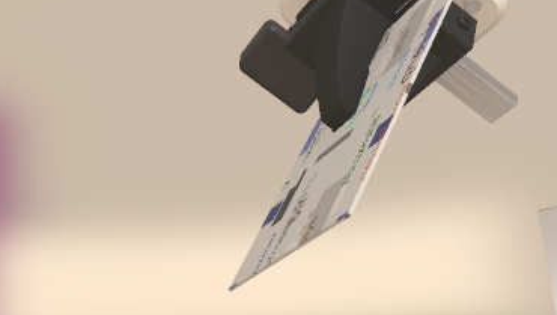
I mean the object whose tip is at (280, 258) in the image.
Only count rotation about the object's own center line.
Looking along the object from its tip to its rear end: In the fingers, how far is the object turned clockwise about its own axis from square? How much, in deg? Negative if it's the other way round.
-3

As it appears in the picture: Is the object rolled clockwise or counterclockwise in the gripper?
Counterclockwise

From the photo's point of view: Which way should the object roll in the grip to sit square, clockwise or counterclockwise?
Clockwise

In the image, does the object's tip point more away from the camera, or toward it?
Toward
